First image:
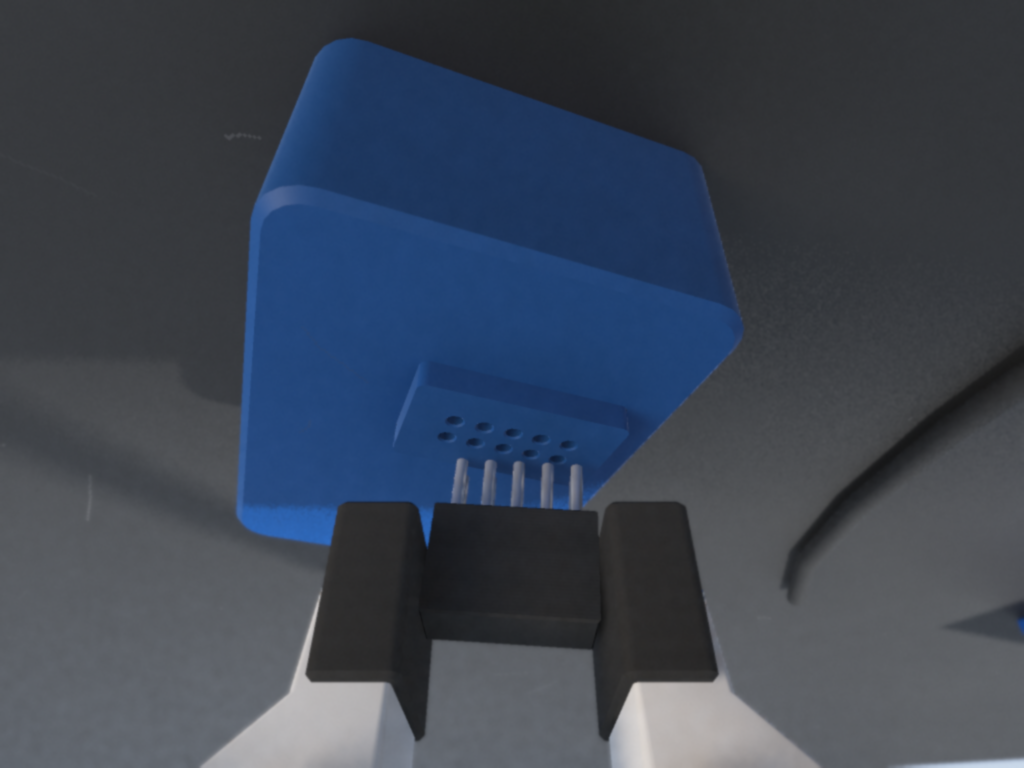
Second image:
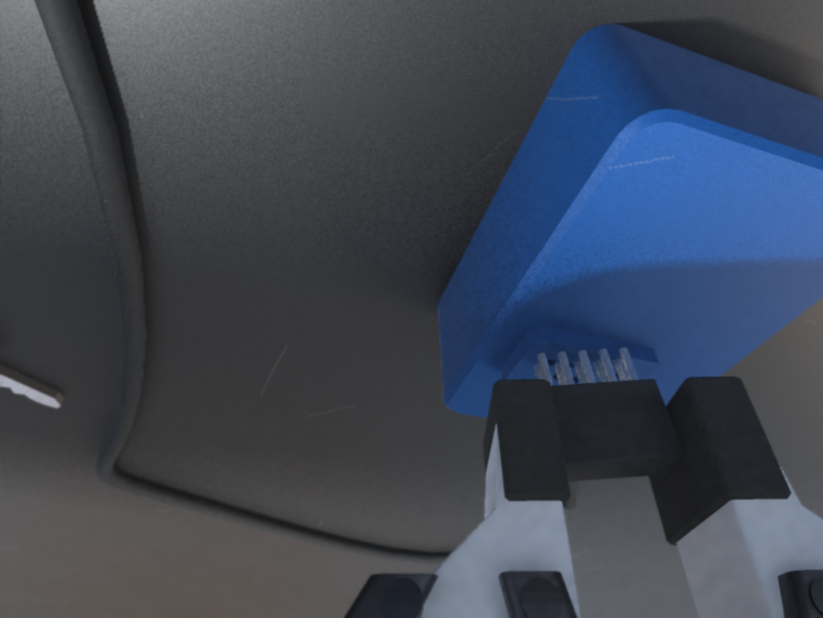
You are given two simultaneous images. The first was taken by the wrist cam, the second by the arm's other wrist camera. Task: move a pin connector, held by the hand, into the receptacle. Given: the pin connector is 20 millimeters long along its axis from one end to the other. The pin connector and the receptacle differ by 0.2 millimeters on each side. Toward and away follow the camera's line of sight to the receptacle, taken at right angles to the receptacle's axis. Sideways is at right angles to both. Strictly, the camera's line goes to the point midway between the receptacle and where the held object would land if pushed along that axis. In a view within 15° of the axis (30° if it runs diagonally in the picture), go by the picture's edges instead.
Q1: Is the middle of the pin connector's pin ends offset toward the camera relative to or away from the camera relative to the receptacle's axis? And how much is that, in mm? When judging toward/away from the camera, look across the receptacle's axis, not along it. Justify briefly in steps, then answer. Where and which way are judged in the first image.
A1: The first image: leading end at [519, 472], receptacle at [508, 441]
The second image: leading end at [579, 358], receptacle at [579, 375]
Let g be the gap along the axis, d the offset away from the first image's camera, and s the offset to the right in the first image
s ≈ 1.4 mm
In the first image it looks 3.8 mm out along the axis: 0.84 g + 0.54 d - 0.01 s = 3.8
In the second image it looks -2.8 mm out along the axis: 0.84 g - 0.51 d - 0.18 s = -2.8
Solving: g = 0.6 mm, d = 6.1 mm
Final answer: away, 6.1 mm
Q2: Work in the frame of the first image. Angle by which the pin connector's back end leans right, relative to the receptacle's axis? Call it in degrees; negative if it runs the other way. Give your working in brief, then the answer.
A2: Leading end at [519, 472]
10 mm back along its center line: [514, 545]
If it were straight, that would be at [518, 548]
The difference has a component of 3.8 px left
At about 8.68 px/mm, that's 3.8 / 8.68 = 0.4 mm
Its back end leans asin(0.4 / 10) = 2° that way, so its leading end points right
Final answer: -2
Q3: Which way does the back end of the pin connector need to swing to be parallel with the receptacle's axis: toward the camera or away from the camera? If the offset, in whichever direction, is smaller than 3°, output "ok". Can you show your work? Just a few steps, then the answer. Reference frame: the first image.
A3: If it were straight, the pin connector would be seen about 60° from end-on
It's seen about 56° from end-on
Its back end leans 60 - 56 = 4° toward the camera, so its leading end points away from the camera
Final answer: away
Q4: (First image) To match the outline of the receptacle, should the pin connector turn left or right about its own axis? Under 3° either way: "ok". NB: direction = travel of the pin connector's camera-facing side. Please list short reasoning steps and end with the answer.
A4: Across its leading end, its midline runs from [458, 469] to [580, 476]
Matched to the receptacle, that would run from [460, 457] to [575, 486]
So it's rolled about 20° left
Final answer: right
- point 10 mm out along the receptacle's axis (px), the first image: [506, 519]
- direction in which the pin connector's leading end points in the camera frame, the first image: [0.06, -0.75, 0.66]
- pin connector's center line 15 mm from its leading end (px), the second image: [604, 439]
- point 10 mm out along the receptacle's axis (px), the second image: [593, 423]
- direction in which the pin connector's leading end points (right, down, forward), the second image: [-0.06, -0.78, 0.62]
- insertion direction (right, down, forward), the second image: [-0.01, -0.75, 0.67]
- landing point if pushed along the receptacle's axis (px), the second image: [579, 355]
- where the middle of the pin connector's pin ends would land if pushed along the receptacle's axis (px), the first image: [519, 468]
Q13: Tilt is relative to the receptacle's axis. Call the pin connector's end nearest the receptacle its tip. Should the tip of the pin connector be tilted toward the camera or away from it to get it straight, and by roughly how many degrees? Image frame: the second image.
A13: Away from the camera, 4°
